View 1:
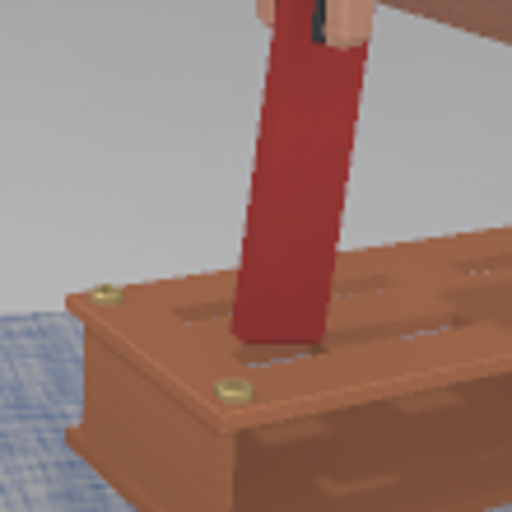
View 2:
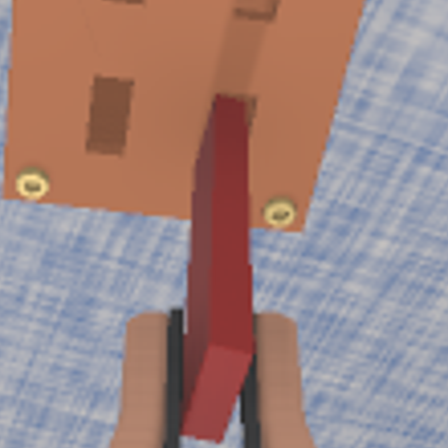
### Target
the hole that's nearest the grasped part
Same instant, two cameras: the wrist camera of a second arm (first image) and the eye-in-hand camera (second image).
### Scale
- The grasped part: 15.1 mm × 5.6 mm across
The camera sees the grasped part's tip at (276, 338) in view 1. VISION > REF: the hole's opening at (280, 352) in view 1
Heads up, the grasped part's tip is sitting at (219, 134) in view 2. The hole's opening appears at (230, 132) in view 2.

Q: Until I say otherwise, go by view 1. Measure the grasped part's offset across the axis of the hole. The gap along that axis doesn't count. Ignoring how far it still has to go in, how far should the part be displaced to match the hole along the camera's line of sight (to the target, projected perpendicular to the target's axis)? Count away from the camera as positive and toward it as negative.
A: -2 mm

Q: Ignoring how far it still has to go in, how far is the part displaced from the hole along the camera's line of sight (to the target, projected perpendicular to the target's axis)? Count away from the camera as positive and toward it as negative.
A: +2 mm

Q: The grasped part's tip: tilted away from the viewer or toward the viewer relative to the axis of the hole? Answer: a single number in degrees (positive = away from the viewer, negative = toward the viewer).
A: -6

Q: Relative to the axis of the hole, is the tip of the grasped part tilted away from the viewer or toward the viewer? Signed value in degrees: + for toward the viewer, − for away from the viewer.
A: 6

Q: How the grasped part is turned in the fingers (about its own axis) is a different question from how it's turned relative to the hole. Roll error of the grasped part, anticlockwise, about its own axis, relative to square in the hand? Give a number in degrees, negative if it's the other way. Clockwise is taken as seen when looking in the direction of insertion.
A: -14

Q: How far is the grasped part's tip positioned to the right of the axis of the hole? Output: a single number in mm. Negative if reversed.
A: -1

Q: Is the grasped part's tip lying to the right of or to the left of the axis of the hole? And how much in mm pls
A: Left, 1 mm

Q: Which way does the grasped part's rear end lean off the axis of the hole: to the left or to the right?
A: Right

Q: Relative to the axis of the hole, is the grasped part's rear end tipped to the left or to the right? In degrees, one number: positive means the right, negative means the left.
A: 5
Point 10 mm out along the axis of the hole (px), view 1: (283, 297)
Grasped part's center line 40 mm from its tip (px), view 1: (310, 107)
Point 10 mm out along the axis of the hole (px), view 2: (231, 166)
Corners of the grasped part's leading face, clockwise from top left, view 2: (215, 93), (246, 100), (224, 174), (193, 167)
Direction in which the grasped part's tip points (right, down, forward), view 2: [0.02, -0.49, 0.87]
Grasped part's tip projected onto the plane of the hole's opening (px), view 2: (219, 128)
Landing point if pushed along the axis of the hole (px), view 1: (275, 347)

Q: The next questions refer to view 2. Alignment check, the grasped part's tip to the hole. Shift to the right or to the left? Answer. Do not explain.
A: Right

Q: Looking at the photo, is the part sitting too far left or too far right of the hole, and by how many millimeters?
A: Too far left, 2 mm
